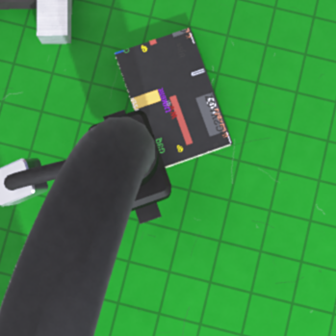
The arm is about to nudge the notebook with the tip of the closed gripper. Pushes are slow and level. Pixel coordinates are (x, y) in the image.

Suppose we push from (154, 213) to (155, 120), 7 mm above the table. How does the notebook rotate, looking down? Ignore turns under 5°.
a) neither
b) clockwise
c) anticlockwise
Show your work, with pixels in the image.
In the image, it goes mostly up.
The center of mass is at (173, 98).
The push's line passes left of the center of mass.
Pushing up, left of the center of mass, turns it clockwise.
Answer: b
